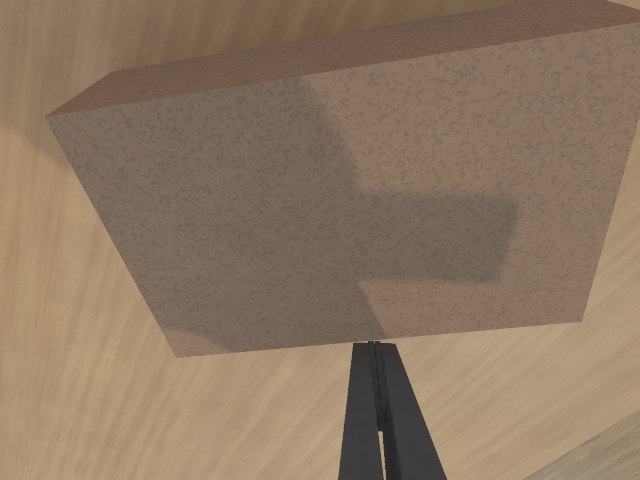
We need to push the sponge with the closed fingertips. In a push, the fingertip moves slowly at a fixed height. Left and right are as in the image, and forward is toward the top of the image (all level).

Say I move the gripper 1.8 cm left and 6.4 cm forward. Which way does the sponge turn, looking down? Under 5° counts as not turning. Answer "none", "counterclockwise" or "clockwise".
clockwise

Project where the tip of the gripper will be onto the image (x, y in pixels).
(314, 175)

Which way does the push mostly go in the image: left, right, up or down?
up

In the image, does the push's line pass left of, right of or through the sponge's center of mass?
Left of it
